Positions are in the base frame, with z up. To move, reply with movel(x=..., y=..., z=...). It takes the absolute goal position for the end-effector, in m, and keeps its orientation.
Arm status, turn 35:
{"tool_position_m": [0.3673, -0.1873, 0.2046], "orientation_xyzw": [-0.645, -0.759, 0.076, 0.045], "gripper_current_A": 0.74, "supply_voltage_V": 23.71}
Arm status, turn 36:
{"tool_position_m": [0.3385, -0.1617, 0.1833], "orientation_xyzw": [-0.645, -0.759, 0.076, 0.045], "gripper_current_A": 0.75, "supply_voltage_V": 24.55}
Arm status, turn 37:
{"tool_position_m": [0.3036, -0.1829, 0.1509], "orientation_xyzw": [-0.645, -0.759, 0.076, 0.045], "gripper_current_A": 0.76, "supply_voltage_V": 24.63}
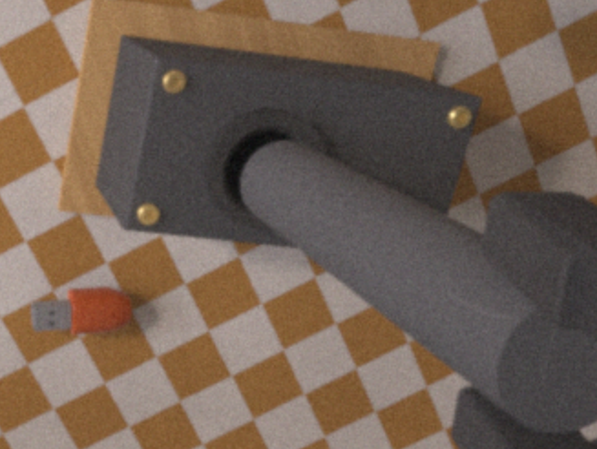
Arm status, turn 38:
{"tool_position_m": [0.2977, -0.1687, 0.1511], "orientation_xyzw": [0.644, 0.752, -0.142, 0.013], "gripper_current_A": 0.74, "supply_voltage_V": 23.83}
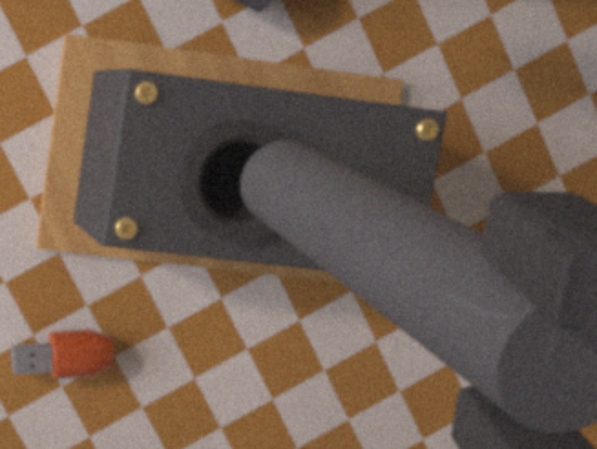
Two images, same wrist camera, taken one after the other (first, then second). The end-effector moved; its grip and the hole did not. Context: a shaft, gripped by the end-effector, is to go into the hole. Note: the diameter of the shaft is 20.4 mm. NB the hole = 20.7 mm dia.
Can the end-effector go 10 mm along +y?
movel(x=0.2977, y=-0.1587, z=0.1511)
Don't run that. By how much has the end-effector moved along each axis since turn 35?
[-0.0696, 0.0186, -0.0535]
